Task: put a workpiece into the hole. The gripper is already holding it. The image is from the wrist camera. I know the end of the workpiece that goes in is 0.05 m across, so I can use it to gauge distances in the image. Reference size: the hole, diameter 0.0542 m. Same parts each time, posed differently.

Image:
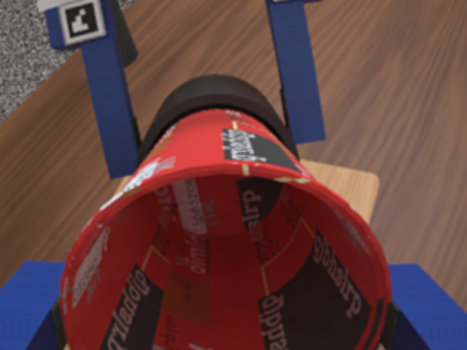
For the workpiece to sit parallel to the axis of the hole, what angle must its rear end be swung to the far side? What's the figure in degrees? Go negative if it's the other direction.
0
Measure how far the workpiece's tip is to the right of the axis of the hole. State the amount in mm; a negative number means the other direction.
0
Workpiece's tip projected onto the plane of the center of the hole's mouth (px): (218, 176)

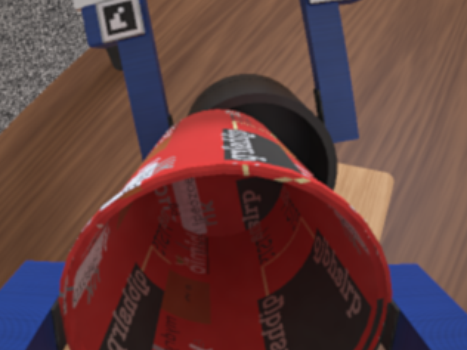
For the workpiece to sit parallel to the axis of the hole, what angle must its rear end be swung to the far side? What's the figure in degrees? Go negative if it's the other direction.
0
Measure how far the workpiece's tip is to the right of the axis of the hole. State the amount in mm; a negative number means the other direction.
-15
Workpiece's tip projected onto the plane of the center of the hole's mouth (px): (218, 174)

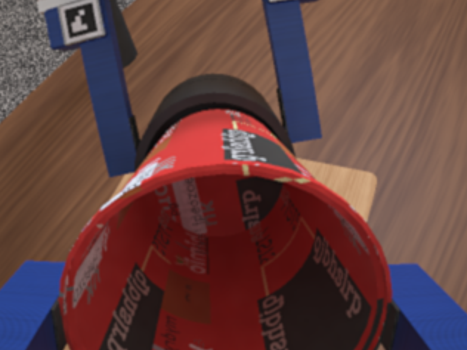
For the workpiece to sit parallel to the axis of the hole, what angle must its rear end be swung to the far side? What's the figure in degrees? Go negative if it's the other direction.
0
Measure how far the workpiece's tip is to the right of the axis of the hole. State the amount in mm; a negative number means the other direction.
+1
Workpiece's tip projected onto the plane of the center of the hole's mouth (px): (218, 173)

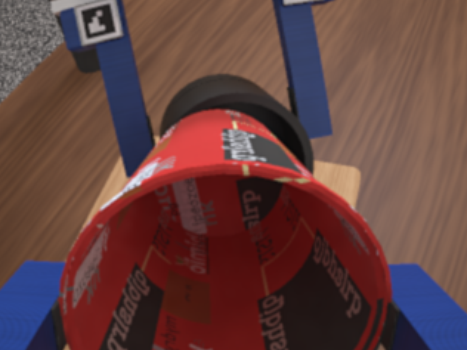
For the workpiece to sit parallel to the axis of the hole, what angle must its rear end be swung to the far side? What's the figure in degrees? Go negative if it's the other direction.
+2
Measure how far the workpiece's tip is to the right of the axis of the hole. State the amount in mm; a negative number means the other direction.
-7
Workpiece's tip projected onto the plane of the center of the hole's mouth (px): (216, 169)

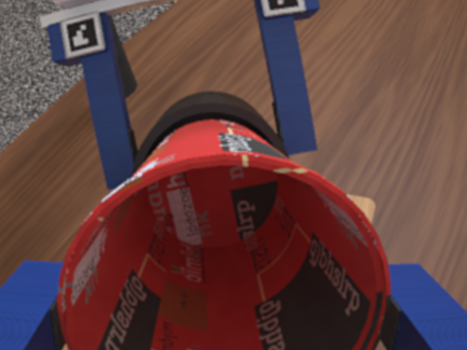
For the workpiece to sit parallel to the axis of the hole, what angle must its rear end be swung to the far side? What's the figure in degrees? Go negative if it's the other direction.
-2
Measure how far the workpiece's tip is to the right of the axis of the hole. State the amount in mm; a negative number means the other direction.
0
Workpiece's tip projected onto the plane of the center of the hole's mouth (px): (212, 183)

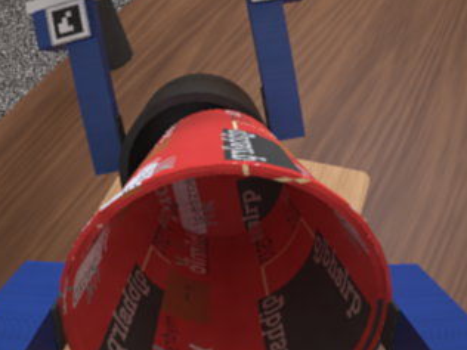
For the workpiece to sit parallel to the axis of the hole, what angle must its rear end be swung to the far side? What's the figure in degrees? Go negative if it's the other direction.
0
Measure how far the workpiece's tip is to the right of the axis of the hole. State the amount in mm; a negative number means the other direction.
+7
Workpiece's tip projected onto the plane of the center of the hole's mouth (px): (218, 171)

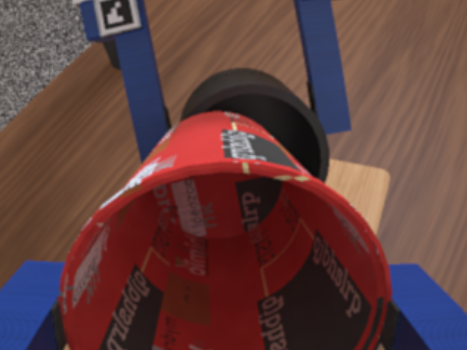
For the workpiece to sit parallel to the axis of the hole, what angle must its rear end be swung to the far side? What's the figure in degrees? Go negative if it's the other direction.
0
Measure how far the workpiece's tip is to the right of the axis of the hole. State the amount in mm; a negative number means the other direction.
-13
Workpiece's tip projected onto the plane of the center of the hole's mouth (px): (217, 172)

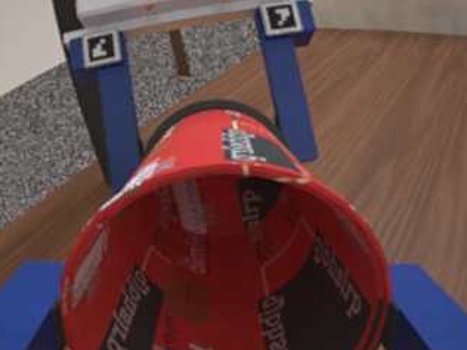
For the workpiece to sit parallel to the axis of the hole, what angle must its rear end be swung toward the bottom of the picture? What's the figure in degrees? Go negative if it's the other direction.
-20
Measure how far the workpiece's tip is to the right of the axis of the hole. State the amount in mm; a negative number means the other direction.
0
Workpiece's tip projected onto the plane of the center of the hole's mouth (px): (217, 176)
